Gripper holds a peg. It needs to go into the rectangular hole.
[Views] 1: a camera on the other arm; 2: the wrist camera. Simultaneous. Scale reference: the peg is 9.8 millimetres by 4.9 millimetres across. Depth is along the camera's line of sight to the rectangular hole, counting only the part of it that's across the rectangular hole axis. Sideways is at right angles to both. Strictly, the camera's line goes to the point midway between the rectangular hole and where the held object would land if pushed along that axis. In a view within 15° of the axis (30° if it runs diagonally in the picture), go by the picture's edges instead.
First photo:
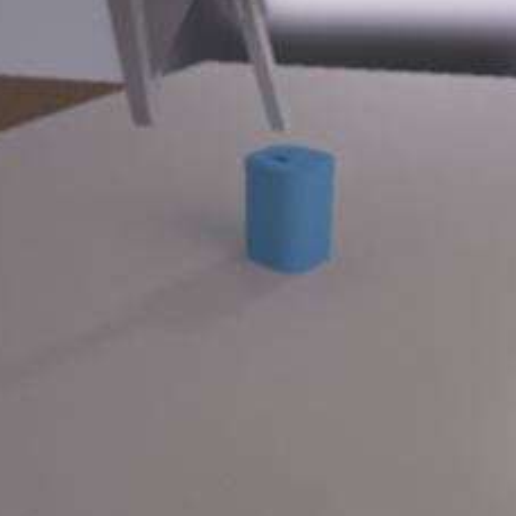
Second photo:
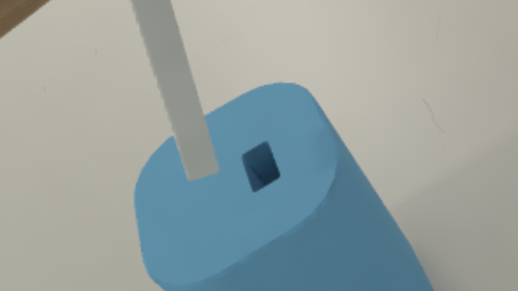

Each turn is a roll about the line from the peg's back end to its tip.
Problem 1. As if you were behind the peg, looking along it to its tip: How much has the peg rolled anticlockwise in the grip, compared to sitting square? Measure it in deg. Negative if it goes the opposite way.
+25
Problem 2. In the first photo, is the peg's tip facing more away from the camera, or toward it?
Away
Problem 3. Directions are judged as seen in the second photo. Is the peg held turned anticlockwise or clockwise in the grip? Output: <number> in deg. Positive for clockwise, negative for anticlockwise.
-25
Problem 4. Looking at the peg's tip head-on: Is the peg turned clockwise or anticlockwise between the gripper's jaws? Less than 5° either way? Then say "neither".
Clockwise
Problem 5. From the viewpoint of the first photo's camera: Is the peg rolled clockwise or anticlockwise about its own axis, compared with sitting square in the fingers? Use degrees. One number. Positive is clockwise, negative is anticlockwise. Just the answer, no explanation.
-25
